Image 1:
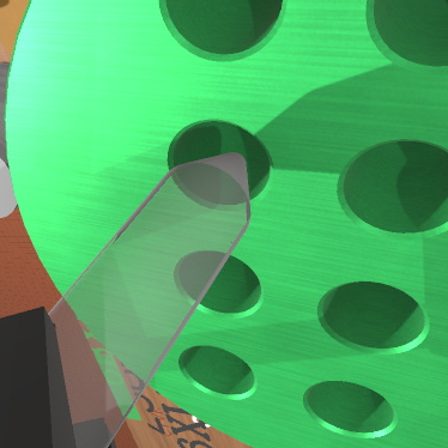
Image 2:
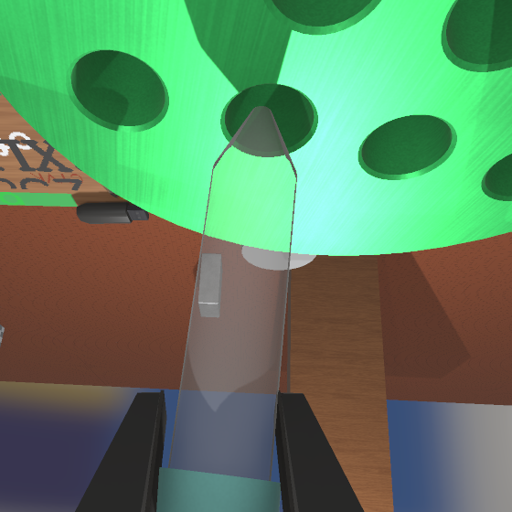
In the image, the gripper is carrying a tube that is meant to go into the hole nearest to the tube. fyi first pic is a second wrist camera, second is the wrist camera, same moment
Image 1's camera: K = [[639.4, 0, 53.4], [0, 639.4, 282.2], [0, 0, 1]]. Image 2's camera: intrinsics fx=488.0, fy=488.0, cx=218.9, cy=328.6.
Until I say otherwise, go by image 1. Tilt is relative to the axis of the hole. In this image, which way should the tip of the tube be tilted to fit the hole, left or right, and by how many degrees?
Left, 5 degrees
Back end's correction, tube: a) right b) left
a
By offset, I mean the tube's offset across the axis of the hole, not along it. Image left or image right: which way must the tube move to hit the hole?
Image left
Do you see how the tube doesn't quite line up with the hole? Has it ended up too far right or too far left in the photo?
It's ended up too far right.
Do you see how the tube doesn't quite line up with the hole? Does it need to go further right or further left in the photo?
It needs to go further left.
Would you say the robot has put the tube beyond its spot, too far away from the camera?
No
